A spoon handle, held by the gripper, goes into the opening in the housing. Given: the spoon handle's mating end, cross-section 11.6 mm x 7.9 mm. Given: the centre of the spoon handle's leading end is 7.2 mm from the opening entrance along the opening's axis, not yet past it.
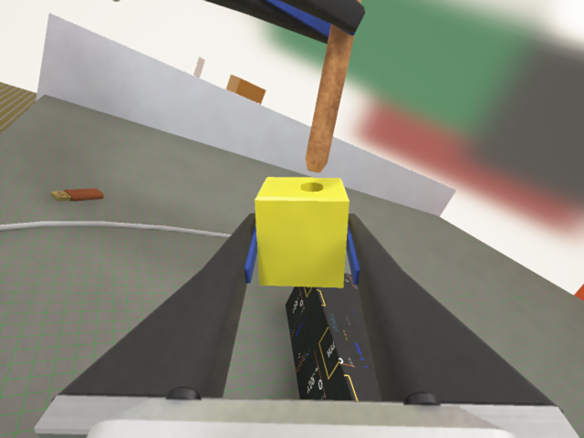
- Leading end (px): [313, 171]
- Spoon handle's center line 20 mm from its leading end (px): [325, 114]
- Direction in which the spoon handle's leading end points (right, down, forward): [-0.18, 0.95, 0.24]
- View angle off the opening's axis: 73°
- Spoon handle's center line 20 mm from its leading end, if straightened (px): [315, 113]
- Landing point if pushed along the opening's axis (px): [313, 189]

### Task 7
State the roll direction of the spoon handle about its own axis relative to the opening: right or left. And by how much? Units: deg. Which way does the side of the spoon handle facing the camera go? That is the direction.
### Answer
4° right

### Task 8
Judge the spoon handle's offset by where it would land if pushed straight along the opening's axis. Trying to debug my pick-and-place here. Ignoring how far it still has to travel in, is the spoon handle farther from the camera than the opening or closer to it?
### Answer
Closer

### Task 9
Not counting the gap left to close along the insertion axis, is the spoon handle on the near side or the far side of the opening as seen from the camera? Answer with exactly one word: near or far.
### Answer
near

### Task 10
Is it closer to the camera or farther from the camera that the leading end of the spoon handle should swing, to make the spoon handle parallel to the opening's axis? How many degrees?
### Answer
8° farther
